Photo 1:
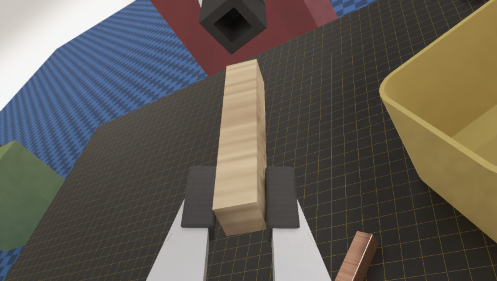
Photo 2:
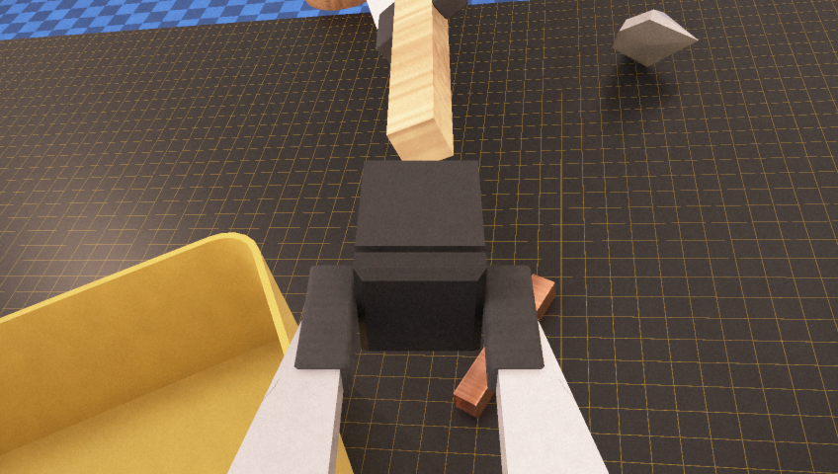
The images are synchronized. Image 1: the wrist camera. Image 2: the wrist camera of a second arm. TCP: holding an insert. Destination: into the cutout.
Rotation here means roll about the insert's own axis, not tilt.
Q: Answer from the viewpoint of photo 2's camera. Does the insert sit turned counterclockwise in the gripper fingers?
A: No
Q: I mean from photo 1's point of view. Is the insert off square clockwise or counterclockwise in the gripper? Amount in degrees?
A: 17° counterclockwise
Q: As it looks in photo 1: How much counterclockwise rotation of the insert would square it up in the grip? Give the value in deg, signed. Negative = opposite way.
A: -17
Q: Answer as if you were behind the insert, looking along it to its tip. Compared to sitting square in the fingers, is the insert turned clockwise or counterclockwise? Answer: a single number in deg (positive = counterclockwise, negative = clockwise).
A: +17
